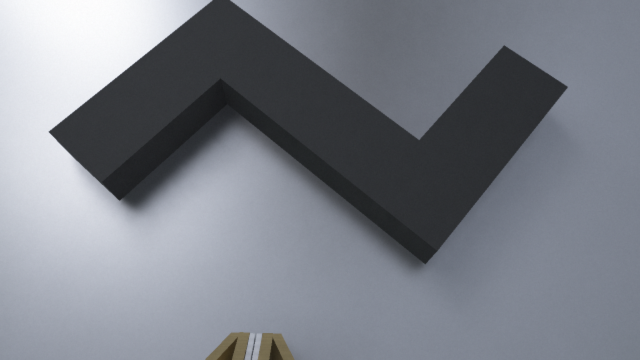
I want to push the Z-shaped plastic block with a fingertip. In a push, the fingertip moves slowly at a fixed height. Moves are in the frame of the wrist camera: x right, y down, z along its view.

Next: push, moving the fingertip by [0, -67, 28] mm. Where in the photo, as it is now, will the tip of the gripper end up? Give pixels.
[268, 50]

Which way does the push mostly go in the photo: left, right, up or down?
up

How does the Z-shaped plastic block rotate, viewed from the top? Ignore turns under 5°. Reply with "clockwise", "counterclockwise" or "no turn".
clockwise

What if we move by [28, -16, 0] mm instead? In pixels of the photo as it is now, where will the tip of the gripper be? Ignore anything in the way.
[394, 264]

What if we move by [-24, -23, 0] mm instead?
[138, 230]
